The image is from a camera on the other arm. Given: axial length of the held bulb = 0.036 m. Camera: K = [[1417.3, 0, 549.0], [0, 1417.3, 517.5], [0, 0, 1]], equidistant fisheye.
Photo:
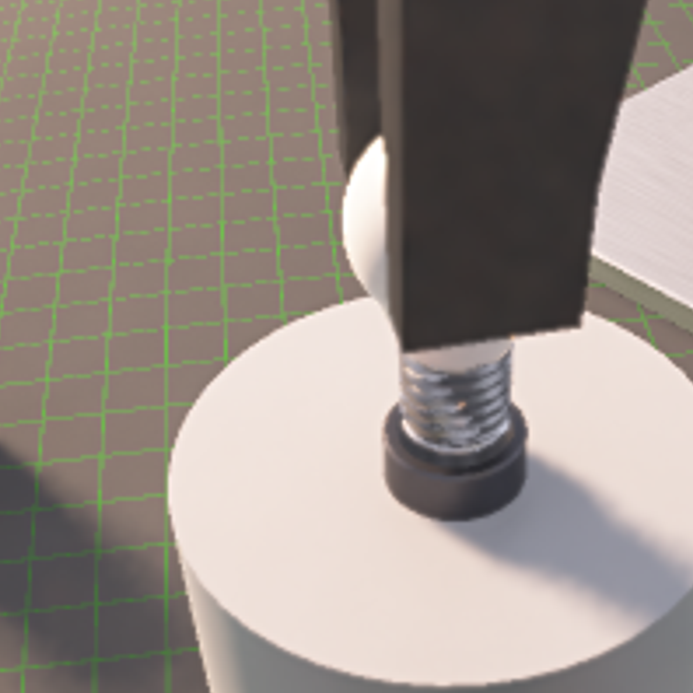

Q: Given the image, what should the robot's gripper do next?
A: It's lined up and straight, so push it straight in.
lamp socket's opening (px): [454, 427]
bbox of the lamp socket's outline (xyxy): [396, 388, 513, 467]
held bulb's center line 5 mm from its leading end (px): [455, 383]
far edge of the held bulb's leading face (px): [455, 383]
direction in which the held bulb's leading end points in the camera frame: [-0.04, 0.69, 0.72]
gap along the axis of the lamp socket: 0.0011 m
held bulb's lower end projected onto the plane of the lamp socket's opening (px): [456, 426]
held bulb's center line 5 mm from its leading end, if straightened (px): [455, 383]
